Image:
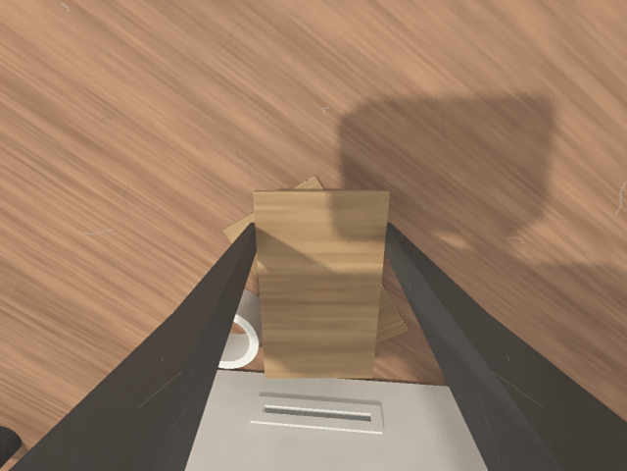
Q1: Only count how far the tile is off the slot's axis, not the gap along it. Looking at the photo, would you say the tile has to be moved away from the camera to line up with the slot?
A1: No

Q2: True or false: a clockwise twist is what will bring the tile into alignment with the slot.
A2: True

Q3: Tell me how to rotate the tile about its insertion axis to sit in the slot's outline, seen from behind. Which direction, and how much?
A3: Clockwise, 5.3 degrees

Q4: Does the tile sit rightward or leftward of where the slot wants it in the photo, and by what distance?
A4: Rightward, 0.7 mm

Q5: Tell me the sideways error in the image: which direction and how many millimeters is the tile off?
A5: Right, 0.7 mm

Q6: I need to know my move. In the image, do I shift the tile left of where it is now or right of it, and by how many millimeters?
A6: Left of it, 0.7 mm
